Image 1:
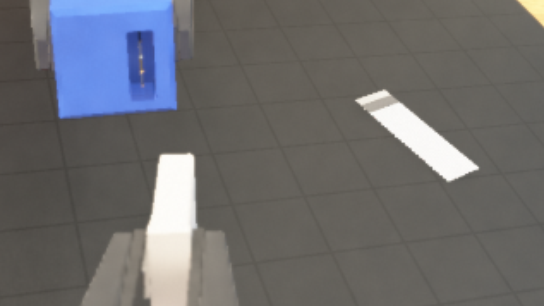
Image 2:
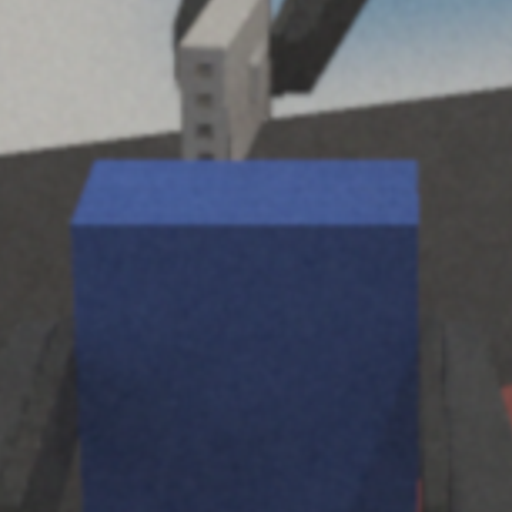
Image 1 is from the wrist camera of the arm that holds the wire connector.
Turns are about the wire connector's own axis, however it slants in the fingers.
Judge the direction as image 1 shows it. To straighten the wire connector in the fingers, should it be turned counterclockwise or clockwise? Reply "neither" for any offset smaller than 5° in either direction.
neither
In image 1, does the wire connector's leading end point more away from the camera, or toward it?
Away
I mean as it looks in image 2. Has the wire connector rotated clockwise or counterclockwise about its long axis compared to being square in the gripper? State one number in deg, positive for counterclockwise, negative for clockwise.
0
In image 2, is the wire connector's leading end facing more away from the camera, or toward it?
Toward
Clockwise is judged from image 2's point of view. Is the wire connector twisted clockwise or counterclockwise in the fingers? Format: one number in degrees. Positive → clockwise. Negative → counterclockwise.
0
